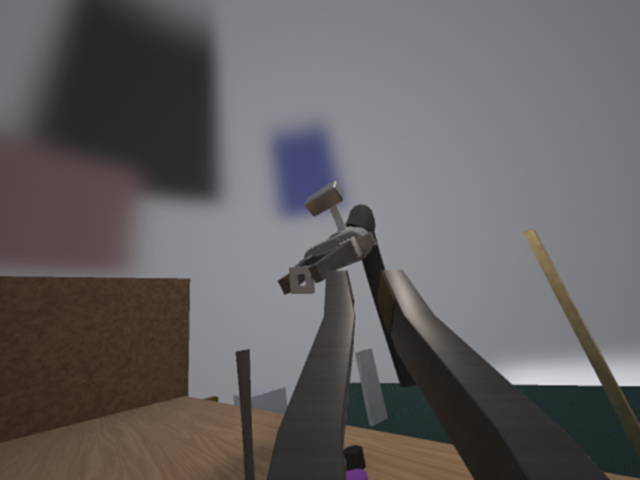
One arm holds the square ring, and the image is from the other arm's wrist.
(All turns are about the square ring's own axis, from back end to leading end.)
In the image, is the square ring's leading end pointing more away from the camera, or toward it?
Toward
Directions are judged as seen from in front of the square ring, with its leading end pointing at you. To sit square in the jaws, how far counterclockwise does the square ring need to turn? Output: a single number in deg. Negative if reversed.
15.3
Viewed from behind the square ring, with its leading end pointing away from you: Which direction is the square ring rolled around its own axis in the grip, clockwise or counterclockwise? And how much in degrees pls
15.3 degrees counterclockwise
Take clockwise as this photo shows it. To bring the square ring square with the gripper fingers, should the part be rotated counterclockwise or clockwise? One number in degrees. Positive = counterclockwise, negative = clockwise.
15.3
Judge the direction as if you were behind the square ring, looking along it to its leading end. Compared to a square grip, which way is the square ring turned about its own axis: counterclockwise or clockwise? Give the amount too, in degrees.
15.3 degrees counterclockwise
